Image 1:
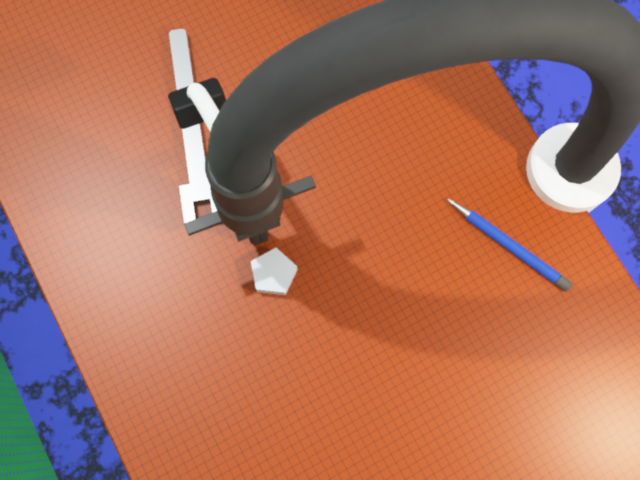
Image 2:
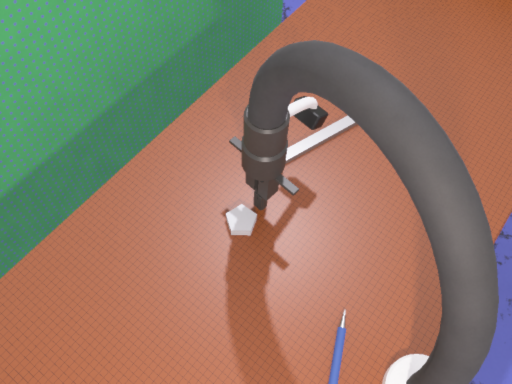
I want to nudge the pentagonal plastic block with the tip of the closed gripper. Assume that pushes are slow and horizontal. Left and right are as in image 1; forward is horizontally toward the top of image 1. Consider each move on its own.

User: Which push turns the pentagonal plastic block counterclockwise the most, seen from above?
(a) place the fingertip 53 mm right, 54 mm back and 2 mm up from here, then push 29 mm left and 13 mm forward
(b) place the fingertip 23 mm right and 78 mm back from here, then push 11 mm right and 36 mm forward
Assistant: (b)

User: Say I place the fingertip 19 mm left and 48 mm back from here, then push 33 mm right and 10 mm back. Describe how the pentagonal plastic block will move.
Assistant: It slides, and turns counterclockwise by about 45° (seen from above).

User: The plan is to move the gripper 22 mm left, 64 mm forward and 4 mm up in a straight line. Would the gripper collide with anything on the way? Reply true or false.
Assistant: false

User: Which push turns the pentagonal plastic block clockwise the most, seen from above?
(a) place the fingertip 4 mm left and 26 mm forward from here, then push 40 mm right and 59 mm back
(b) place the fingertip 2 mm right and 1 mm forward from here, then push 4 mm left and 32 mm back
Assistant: (a)

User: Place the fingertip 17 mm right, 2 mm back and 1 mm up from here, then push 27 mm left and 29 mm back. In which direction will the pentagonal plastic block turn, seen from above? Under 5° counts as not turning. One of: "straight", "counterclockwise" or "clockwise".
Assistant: counterclockwise

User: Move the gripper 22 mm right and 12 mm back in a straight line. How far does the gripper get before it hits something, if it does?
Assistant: About 16 mm

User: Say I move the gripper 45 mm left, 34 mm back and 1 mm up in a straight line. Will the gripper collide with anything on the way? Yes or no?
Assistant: No

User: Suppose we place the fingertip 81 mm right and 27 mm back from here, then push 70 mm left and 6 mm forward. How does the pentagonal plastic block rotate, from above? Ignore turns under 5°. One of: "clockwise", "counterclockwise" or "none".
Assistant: counterclockwise

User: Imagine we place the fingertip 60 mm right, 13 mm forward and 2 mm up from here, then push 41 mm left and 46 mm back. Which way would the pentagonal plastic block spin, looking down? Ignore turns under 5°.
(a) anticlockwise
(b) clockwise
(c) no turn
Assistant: c

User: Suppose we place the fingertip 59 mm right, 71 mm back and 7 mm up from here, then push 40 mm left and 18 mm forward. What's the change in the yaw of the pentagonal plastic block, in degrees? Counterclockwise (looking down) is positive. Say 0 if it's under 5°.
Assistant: -28

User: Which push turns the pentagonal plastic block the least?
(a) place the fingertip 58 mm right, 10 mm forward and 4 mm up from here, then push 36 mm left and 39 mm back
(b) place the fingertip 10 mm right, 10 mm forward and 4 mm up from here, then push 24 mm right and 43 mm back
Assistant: (a)

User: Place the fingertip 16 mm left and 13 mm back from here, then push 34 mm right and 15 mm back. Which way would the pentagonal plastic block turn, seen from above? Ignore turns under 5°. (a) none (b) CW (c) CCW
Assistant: b

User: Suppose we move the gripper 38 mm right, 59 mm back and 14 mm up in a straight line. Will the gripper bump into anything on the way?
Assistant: Yes

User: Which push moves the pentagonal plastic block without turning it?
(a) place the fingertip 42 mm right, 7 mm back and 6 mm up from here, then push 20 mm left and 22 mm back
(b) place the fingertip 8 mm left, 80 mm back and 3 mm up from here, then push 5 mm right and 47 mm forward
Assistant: (a)

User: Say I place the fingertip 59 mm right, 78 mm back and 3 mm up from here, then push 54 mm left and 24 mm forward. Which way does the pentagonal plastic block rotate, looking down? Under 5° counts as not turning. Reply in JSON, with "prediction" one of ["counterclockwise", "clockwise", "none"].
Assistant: {"prediction": "clockwise"}
